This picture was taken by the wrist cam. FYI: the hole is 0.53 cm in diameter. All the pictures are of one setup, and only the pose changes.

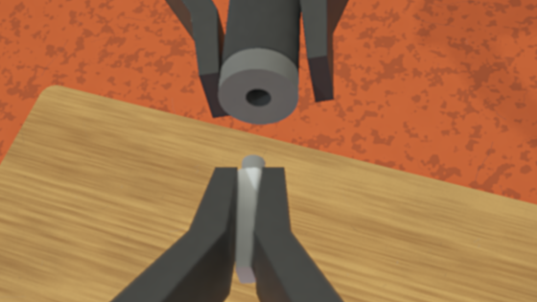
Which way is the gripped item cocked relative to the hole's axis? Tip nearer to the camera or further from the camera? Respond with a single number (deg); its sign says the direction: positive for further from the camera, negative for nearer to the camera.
0
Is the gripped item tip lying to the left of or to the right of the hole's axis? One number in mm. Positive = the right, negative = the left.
0.0
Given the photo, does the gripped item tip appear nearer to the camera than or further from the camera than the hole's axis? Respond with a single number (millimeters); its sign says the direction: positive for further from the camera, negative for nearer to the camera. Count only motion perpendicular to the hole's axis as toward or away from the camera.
0.0

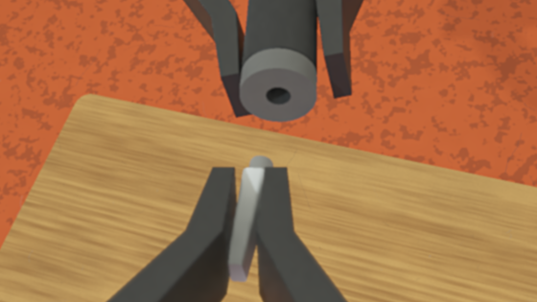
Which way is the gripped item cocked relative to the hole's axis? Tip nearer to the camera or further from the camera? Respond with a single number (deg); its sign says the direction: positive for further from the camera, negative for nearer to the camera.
1
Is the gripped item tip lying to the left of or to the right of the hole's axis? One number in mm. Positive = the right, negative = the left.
-2.6
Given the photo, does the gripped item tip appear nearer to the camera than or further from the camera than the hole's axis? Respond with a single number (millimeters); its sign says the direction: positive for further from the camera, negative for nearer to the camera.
-3.9

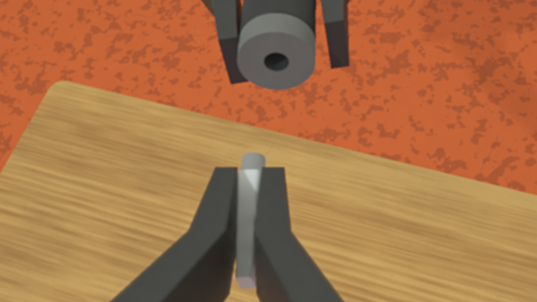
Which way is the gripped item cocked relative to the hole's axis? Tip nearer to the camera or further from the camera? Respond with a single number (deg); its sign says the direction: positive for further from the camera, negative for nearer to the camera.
-10
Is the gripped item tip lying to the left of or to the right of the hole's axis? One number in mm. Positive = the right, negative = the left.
-3.3
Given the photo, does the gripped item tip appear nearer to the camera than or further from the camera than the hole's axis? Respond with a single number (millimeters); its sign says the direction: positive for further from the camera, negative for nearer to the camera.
1.4

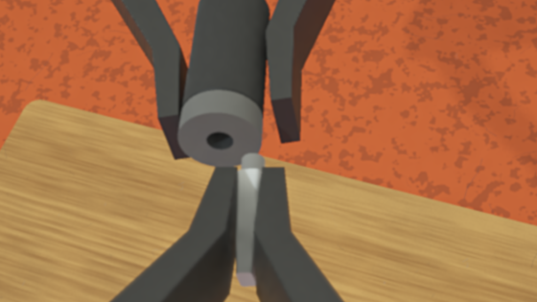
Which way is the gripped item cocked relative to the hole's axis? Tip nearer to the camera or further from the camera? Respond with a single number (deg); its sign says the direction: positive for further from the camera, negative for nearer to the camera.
-5
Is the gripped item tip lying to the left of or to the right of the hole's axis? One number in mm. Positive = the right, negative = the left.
6.9
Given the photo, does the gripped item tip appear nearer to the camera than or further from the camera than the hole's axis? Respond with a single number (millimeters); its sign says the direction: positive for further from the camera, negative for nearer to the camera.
-2.0

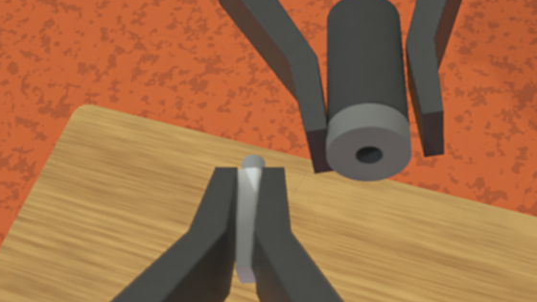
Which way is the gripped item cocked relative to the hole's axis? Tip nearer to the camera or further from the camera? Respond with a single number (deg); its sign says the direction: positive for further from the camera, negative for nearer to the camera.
0
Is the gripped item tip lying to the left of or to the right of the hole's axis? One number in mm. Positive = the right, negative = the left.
-22.6
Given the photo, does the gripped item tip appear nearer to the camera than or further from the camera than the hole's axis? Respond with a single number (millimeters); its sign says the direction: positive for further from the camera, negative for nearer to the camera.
0.8

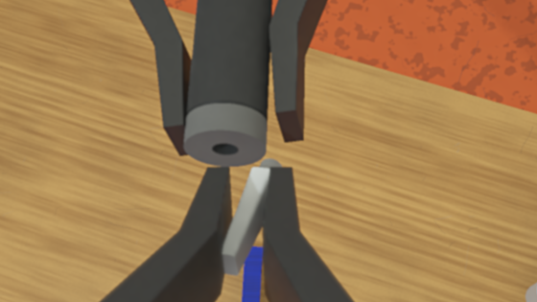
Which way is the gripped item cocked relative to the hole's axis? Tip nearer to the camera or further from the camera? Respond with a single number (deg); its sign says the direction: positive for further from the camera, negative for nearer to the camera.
20
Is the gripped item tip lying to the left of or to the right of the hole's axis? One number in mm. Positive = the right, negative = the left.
9.5
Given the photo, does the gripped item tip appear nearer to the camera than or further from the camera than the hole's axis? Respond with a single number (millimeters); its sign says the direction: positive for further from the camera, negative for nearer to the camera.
-4.8

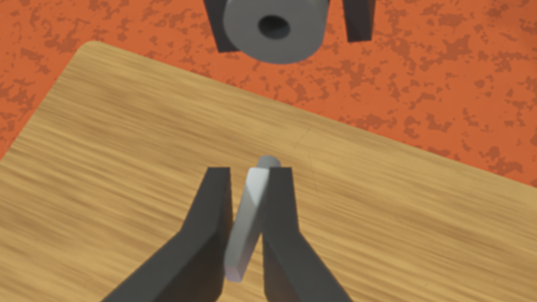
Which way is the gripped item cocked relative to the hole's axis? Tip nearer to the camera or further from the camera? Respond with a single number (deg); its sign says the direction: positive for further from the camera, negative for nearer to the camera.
-2
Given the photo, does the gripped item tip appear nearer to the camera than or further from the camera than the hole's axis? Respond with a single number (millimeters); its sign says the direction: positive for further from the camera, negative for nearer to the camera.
34.1

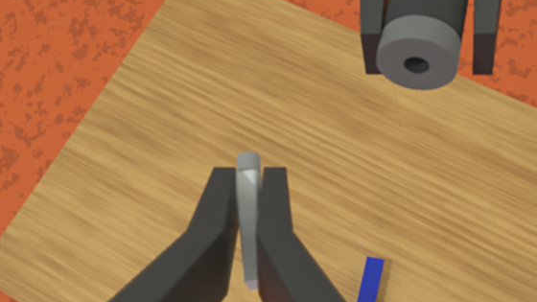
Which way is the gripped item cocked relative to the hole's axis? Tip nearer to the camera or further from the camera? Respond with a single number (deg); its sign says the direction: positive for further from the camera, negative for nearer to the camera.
-3
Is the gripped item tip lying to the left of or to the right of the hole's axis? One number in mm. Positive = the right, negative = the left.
-28.1
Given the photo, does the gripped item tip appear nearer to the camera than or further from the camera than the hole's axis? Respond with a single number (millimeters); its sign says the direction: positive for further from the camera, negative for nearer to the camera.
5.0
